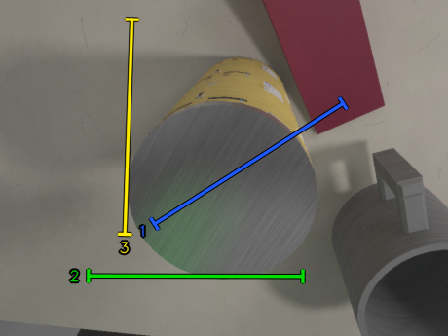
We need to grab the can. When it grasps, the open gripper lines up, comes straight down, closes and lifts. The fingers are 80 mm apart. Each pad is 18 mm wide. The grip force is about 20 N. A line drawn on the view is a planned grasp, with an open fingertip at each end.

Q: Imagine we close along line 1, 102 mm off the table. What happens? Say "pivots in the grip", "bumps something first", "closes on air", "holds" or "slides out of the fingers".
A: holds
